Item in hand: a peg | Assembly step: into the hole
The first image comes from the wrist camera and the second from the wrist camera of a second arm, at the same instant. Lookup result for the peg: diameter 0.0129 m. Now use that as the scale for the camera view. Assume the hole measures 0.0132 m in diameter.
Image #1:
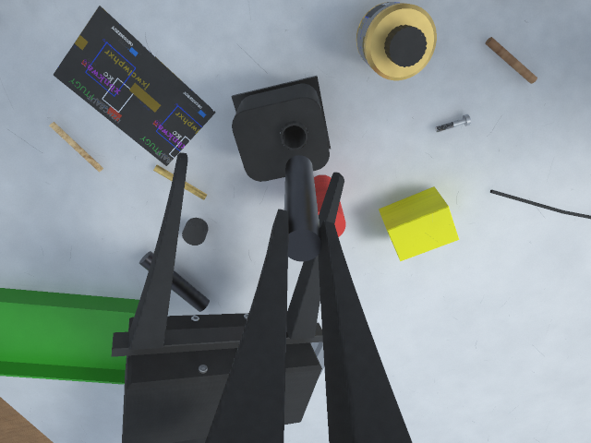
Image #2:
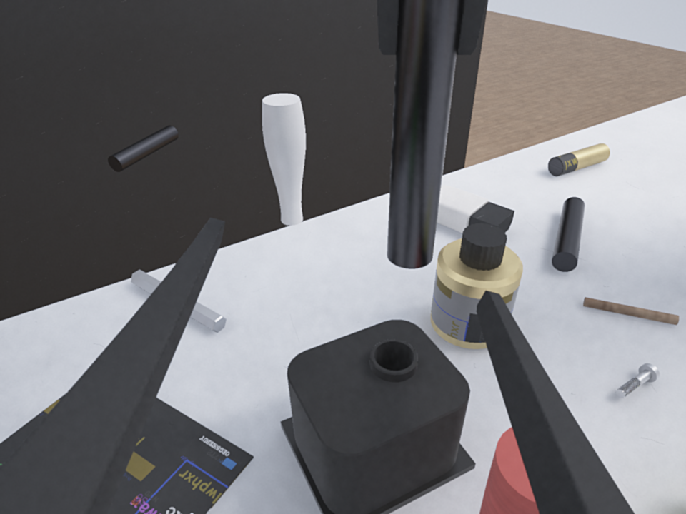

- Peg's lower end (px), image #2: (409, 255)
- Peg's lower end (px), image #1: (299, 168)
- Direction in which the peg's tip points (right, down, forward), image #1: [-0.01, -0.51, 0.86]

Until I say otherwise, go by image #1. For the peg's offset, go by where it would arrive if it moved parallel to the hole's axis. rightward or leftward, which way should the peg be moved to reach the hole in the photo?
leftward

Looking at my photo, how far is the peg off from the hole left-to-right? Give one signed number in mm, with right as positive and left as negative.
+2 mm
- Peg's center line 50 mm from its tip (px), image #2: (424, 70)
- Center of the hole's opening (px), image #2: (394, 355)
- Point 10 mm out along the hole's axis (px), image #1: (294, 143)

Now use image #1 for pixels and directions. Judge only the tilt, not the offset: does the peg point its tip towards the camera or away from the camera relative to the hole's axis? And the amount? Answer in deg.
0°
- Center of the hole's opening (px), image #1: (294, 137)
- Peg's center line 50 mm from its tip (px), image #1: (301, 222)
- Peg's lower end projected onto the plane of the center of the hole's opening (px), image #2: (401, 357)
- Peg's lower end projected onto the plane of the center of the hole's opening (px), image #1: (297, 139)
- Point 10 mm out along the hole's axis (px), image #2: (395, 333)
